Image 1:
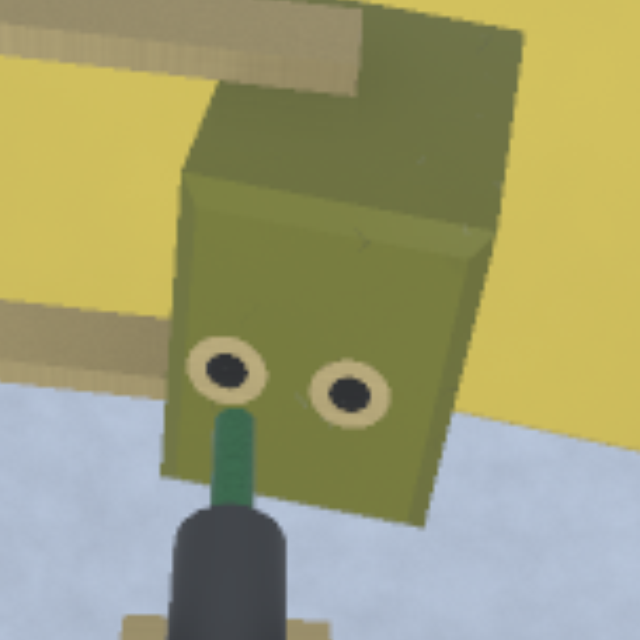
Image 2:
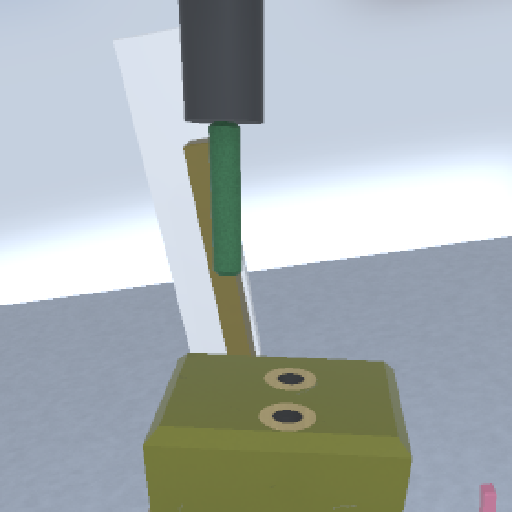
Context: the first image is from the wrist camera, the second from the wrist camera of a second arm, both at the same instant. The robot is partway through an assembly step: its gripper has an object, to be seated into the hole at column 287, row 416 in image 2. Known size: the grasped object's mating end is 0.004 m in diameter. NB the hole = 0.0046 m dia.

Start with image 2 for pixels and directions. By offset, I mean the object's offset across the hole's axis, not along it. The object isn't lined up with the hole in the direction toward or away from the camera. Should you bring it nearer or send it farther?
Nearer
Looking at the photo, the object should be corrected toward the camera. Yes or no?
Yes
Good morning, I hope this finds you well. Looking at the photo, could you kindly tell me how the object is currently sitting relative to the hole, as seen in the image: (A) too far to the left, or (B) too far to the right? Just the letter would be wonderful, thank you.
A
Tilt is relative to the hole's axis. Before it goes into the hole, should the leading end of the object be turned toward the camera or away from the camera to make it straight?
away
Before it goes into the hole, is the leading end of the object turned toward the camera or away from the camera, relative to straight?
toward
